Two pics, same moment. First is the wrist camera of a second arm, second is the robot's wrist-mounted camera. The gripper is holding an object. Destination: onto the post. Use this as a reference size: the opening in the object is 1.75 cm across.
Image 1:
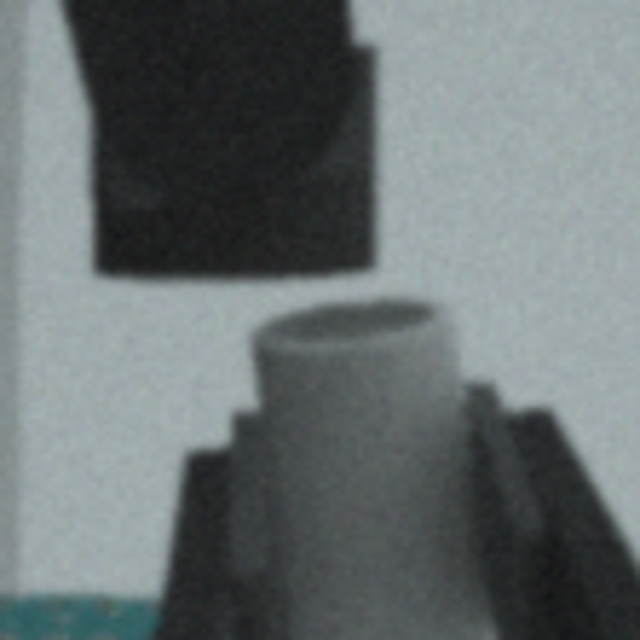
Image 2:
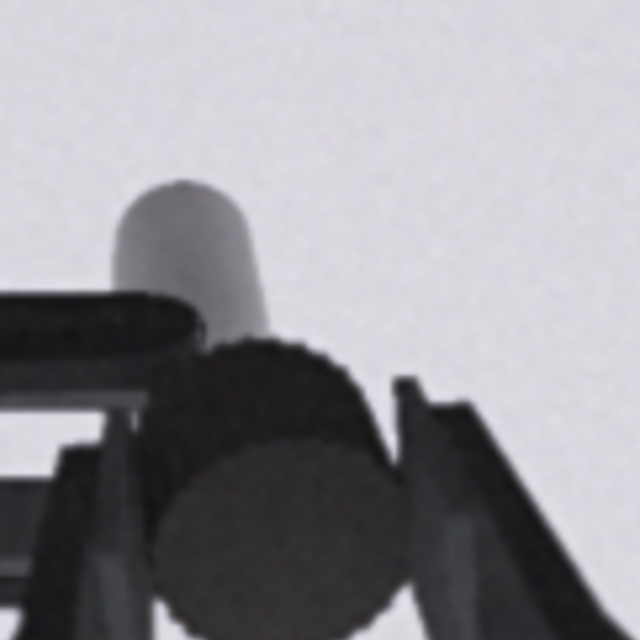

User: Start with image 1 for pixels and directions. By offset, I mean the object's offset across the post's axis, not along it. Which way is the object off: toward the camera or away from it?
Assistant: Away from the camera, 5 mm.

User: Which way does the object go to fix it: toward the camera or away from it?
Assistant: Toward the camera, 5 mm.

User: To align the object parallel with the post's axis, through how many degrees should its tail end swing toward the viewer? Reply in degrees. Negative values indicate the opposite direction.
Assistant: +5

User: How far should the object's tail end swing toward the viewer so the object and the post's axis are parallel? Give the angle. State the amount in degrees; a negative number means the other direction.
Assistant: +5
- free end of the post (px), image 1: (352, 320)
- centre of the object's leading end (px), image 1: (234, 268)
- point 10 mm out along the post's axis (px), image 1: (336, 193)
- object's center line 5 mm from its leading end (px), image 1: (233, 206)
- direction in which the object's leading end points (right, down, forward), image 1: [0.00, 0.98, 0.21]
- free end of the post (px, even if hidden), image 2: (203, 511)
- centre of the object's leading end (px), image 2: (253, 446)
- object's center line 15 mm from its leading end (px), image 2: (280, 537)
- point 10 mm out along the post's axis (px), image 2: (208, 561)
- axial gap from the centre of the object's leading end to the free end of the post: 4 mm
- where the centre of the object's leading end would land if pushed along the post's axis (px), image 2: (250, 426)
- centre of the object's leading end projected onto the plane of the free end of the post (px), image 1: (241, 322)
